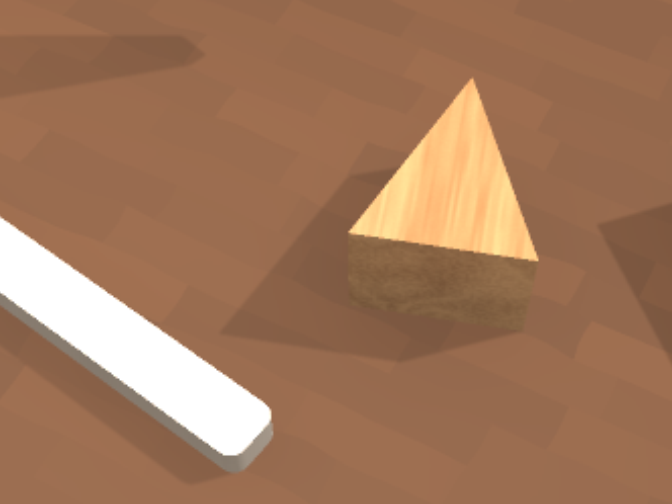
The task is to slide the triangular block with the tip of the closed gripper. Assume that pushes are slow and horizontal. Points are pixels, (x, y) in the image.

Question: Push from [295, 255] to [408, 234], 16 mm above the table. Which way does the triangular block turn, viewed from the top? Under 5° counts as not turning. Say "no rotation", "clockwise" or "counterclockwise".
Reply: counterclockwise
